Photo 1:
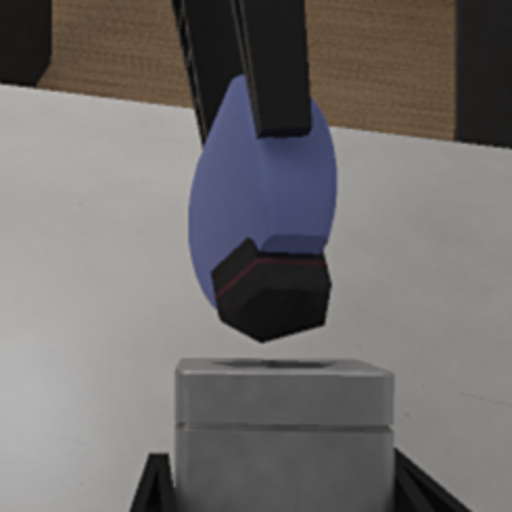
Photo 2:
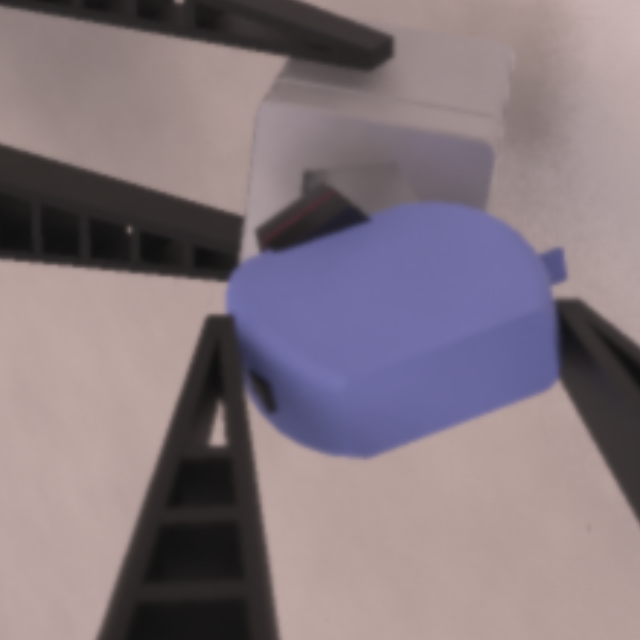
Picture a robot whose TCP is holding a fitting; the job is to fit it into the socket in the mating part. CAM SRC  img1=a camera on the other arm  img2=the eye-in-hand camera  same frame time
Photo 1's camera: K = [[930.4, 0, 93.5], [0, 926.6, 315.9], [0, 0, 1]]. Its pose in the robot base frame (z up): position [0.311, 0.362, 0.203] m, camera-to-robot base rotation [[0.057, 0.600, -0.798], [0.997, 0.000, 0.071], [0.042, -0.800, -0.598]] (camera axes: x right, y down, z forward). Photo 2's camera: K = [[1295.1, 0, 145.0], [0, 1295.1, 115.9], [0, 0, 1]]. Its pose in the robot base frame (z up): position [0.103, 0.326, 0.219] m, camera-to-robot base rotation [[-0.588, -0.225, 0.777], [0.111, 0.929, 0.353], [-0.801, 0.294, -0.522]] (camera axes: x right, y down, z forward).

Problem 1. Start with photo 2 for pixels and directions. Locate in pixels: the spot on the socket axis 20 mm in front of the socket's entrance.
(333, 304)
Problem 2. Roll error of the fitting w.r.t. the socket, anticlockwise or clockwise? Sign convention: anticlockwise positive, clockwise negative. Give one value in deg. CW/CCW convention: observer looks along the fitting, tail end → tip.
18
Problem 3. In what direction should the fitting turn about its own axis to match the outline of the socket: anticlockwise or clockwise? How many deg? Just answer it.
18 degrees clockwise
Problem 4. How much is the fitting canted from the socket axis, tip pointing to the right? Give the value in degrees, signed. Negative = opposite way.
-29
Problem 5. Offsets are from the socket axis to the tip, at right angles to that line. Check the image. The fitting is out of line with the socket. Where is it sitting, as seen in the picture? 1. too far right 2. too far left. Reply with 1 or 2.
2
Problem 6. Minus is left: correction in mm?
4.3 mm
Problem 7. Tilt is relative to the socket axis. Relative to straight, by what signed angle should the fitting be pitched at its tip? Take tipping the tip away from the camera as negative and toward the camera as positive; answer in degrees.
+16°
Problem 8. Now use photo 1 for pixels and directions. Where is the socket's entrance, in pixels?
(275, 364)
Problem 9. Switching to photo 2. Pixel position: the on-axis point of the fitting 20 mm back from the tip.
(383, 316)
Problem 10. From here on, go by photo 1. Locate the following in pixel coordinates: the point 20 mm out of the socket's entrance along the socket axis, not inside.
(275, 227)
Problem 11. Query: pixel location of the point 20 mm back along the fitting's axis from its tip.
(256, 203)
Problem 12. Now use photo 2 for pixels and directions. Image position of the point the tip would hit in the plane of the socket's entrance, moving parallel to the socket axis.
(325, 219)
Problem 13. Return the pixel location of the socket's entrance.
(360, 224)
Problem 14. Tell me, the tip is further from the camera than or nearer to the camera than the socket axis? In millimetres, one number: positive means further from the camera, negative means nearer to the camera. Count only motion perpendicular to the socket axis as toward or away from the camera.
1.2
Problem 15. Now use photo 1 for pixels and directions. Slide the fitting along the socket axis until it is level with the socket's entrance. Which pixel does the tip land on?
(280, 366)
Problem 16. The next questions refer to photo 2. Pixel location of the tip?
(314, 246)
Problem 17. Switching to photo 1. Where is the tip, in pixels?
(280, 315)
